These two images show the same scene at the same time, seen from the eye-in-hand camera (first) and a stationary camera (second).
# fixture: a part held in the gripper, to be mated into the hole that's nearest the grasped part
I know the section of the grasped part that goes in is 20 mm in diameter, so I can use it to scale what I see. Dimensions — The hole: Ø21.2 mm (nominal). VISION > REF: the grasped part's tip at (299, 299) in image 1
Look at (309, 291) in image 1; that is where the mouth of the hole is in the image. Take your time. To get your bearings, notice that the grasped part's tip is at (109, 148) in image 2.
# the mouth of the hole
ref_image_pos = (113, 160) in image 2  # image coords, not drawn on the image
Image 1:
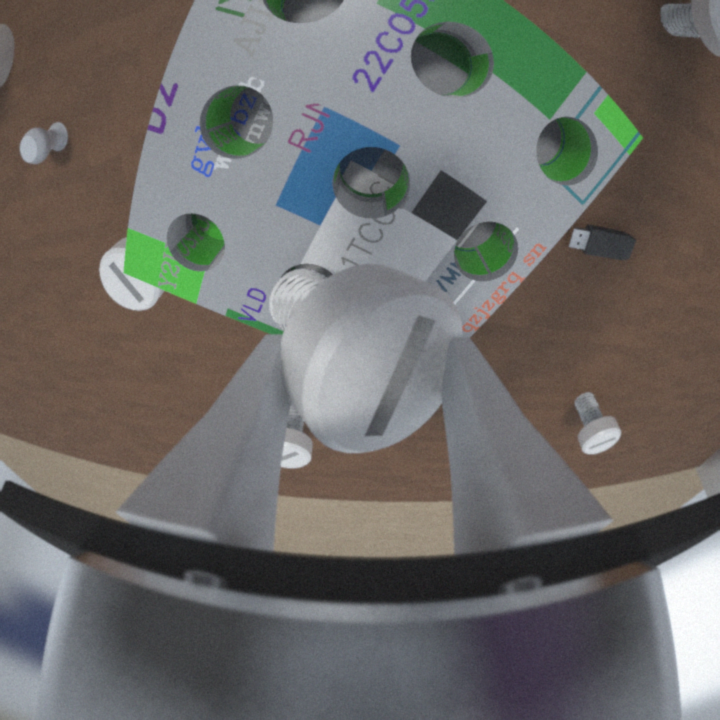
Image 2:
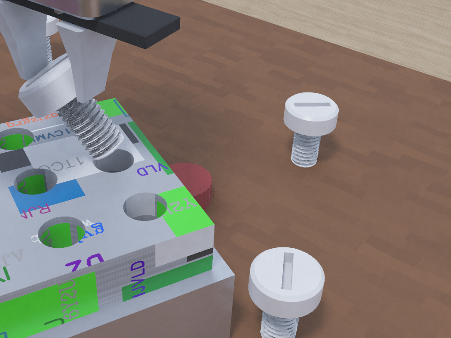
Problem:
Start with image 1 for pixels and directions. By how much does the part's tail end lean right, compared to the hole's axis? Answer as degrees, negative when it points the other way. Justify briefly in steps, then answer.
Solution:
Tip at (299, 299)
30 mm back along its center line: (349, 339)
If it were straight, that would be at (280, 372)
The difference has a component of 58.7 px right
At about 4.31 px/mm, that's 58.7 / 4.31 = 13.6 mm
Its tail end leans asin(13.6 / 30) = 27° that way, so its tip points left
So: 27
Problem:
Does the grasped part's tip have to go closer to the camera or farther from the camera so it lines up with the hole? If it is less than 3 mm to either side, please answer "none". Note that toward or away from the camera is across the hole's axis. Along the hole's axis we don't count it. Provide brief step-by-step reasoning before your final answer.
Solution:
Image 1: tip at (299, 299), hole at (309, 291)
Image 2: tip at (109, 148), hole at (113, 160)
Let g be the gap along the axis, d the offset away from image 1's camera, and s the offset to the right in image 1
s ≈ -2.3 mm
In image 1 it looks 2.9 mm out along the axis: 0.57 g + 0.82 d + 0.01 s = 2.9
In image 2 it looks 6.2 mm out along the axis: 0.81 g + 0.3 d + 0.51 s = 6.2
Solving: g = 10.5 mm, d = -3.7 mm
So: Farther
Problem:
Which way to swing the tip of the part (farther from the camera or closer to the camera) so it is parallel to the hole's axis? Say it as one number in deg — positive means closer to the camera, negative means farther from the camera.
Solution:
23
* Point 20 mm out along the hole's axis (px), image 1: (299, 330)
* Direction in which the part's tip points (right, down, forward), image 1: [-0.52, -0.43, 0.74]
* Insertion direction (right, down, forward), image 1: [0.02, -0.69, 0.73]
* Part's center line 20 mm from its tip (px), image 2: (85, 117)
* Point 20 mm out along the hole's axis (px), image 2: (111, 128)
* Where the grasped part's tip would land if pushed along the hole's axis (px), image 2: (110, 164)
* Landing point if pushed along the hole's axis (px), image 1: (304, 281)
